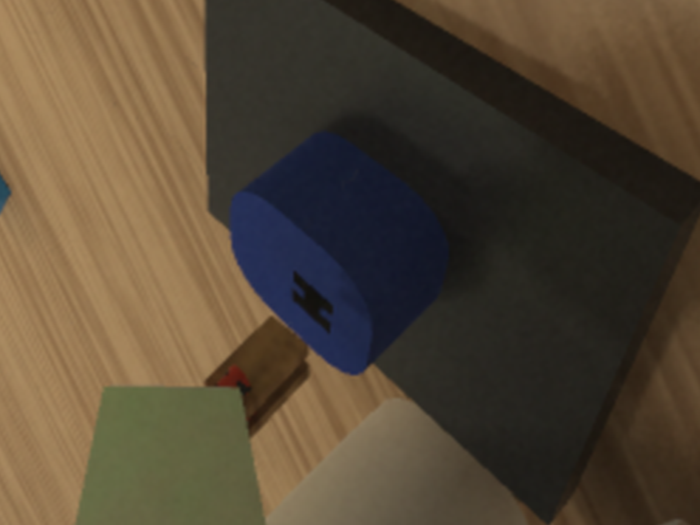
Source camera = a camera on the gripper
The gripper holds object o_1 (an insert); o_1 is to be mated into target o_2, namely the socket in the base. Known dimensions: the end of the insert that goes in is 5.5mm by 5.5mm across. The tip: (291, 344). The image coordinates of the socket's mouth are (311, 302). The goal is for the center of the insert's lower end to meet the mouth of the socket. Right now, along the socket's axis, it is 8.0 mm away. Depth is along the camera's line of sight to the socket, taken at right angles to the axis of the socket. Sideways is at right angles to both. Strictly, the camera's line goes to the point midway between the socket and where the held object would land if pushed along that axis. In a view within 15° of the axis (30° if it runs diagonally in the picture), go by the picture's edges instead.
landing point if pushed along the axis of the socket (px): (336, 302)
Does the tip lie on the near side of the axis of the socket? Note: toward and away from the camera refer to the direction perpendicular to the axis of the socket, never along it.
yes
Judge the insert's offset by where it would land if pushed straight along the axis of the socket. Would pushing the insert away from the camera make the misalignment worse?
No
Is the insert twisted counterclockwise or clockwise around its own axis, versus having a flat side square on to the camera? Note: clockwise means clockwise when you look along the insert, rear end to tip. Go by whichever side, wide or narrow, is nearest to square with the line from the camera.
counterclockwise
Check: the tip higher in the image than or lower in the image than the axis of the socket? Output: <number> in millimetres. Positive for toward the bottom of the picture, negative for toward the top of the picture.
2
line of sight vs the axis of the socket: 65 degrees
